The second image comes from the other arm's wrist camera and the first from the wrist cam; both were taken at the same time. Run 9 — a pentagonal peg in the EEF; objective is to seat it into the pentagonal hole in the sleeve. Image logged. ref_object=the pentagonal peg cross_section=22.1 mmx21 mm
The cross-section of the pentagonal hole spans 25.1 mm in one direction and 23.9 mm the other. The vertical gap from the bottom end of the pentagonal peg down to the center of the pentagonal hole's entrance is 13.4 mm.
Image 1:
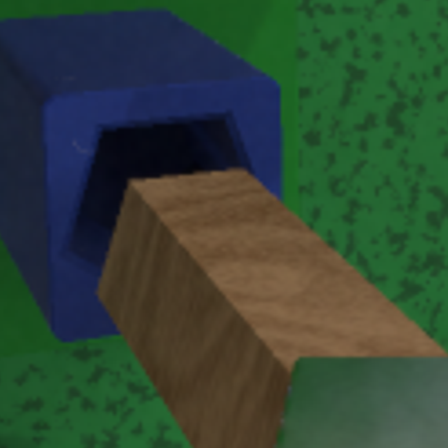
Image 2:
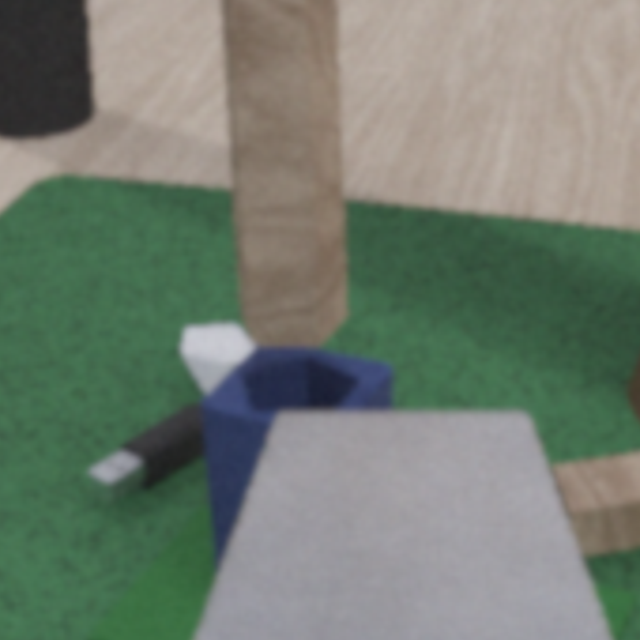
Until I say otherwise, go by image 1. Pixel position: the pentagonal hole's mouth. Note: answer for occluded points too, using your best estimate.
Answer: (168, 208)
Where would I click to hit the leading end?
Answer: (189, 251)
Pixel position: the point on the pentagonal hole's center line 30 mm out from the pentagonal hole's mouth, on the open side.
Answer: (236, 283)
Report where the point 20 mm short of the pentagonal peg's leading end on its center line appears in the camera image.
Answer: (237, 309)
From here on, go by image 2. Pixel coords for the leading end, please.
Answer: (291, 323)
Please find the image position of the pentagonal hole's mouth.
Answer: (298, 383)
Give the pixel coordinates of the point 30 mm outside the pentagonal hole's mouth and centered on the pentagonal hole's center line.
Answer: (293, 252)
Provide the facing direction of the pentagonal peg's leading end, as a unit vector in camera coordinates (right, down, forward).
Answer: [0.01, 0.87, 0.49]
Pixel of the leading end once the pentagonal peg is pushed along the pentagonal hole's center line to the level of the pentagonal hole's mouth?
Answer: (293, 379)
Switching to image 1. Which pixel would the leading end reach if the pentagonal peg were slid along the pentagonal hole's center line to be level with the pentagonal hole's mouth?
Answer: (161, 220)
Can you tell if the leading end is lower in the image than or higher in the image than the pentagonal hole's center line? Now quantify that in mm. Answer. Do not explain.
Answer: Lower, 1.4 mm
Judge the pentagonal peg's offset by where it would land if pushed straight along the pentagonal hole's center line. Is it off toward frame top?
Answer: No
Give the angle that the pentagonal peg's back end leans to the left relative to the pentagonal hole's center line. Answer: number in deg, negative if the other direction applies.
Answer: 0
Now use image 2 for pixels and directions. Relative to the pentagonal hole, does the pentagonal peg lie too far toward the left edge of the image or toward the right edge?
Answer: It lies too far toward the left edge.
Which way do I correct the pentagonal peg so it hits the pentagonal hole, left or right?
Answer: right
